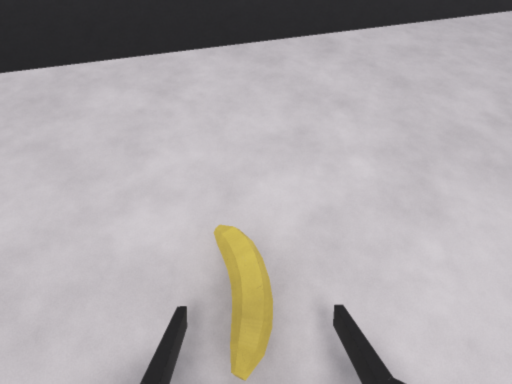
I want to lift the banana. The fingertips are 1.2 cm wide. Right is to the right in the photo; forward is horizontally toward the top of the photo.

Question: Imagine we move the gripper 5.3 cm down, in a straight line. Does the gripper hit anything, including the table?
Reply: Yes

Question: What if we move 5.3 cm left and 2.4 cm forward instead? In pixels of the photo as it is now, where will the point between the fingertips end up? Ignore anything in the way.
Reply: (170, 271)
